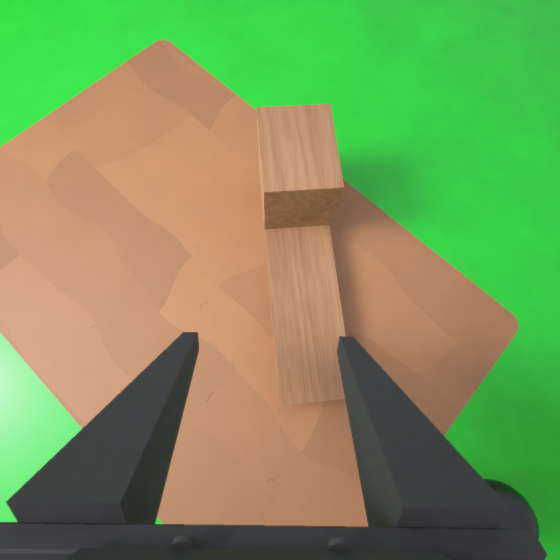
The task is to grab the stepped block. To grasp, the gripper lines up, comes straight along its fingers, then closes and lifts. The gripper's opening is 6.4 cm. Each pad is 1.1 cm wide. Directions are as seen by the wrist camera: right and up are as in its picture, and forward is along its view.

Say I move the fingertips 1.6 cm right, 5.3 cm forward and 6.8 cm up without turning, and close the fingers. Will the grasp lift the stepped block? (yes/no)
yes
